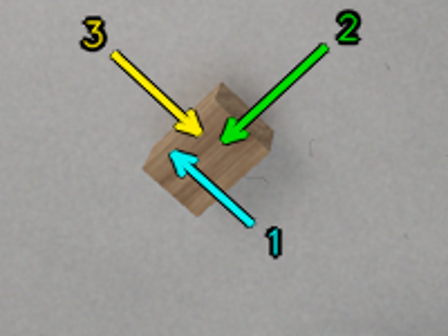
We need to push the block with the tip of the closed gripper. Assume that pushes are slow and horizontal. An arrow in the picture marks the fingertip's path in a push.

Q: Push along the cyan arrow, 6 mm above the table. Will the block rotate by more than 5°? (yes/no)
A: yes
